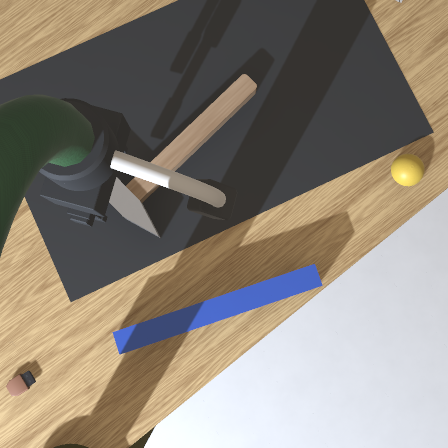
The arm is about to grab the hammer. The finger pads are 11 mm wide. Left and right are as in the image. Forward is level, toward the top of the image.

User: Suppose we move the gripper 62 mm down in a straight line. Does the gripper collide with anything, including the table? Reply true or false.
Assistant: true
